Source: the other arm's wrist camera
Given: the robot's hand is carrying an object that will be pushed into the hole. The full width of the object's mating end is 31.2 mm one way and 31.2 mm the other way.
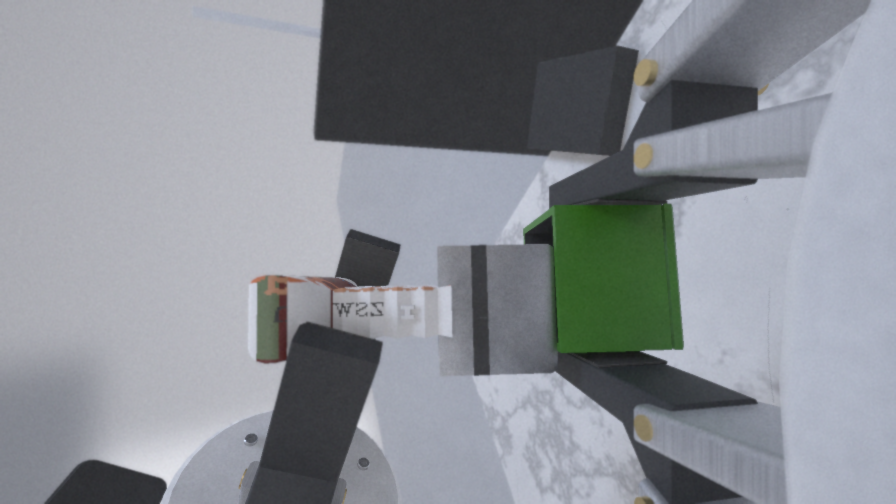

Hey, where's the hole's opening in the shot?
(538, 280)
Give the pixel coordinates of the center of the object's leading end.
(539, 304)
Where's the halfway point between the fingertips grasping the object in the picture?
(361, 279)
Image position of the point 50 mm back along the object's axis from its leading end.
(361, 308)
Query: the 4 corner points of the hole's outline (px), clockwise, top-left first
(524, 233), (552, 214), (558, 343), (528, 331)
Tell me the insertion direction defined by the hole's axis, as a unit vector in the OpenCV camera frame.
[1.00, -0.02, 0.03]
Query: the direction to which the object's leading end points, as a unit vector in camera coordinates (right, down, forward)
[1.00, -0.02, 0.03]
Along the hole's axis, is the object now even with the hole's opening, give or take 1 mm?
yes
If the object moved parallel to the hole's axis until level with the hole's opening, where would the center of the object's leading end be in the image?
(540, 304)
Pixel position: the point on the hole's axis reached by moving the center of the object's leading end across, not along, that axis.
(538, 280)
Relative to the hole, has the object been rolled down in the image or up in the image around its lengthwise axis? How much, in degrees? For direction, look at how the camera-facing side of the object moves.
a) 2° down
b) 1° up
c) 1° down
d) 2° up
a
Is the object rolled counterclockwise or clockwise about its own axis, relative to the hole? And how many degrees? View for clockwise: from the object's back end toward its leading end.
clockwise, 2°
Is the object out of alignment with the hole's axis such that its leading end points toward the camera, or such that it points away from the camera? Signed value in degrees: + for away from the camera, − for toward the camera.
0
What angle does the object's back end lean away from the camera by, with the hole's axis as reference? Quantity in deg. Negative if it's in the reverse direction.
0
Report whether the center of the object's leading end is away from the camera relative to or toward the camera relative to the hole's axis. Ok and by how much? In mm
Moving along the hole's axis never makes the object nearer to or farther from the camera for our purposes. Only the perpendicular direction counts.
toward, 0.5 mm
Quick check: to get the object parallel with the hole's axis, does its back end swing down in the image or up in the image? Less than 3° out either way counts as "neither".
neither
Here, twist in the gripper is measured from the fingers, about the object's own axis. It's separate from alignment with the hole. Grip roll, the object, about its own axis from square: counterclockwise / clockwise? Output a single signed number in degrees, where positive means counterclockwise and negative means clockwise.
28
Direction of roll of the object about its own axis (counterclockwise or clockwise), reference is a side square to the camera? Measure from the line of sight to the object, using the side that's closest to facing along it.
clockwise
